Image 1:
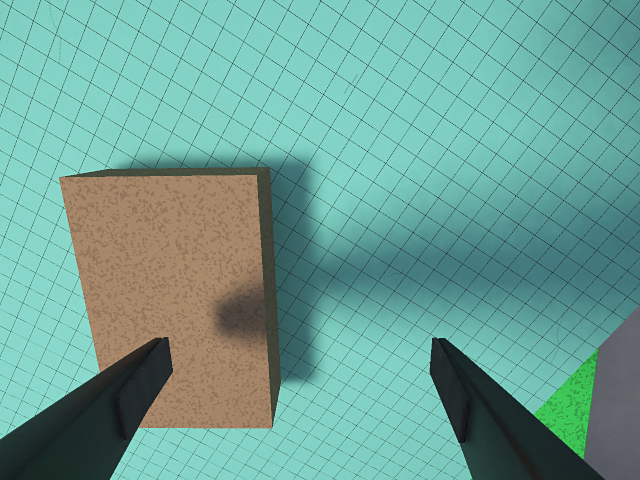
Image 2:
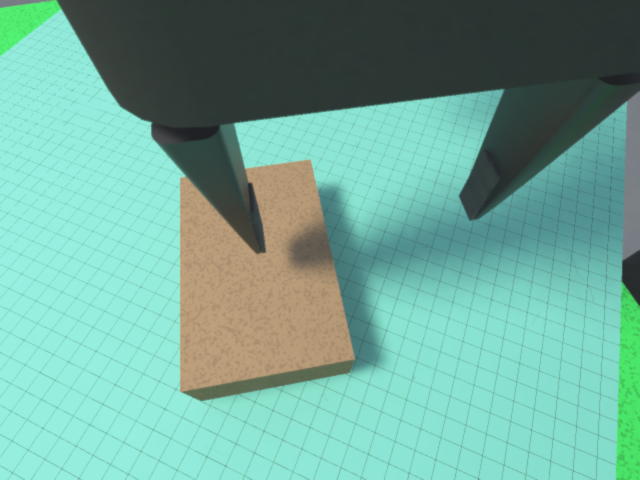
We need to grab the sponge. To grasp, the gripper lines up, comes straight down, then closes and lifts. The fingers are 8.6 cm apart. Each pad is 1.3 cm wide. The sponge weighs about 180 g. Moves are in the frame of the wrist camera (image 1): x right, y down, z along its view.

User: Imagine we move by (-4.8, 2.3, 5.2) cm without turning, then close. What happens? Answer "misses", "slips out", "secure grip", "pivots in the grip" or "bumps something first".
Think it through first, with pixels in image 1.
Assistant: Open fingertips: (114, 368) and (294, 369)
Their height above the table: 0.8 cm
Way in: clear.
The fingers overlap it by 2.2 cm from their tips.
Width at the pads: 6.8 cm
Once gripped, the pads press on it head-on.
Weight: about 180 g
Center of mass: (189, 298), 4.0 cm horizontally from the middle of where it's gripped
The pads can hold that.
Answer: secure grip
